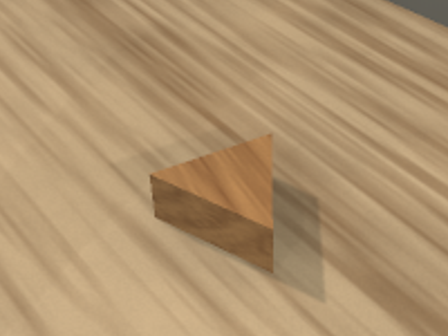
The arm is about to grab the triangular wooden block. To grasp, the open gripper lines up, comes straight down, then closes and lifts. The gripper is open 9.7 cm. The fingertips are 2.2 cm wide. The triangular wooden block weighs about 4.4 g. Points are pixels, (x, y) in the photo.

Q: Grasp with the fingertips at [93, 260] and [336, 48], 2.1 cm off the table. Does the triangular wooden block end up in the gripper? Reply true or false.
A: false
